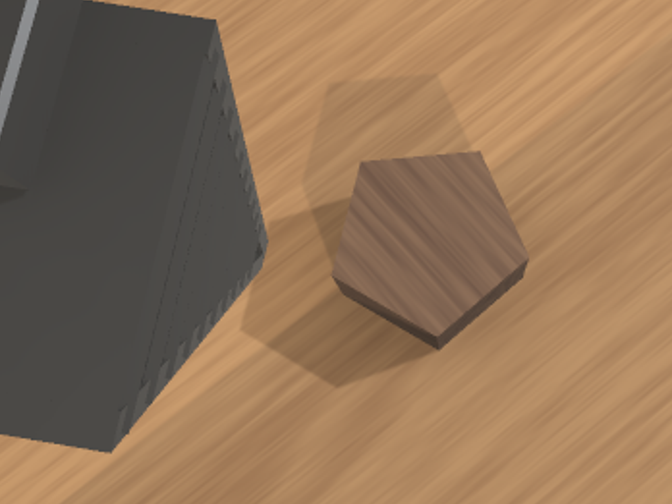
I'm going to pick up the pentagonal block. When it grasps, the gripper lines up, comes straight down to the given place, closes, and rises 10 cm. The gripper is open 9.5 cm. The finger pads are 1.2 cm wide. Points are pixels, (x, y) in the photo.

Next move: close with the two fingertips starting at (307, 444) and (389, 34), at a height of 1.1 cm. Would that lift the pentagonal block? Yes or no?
Yes
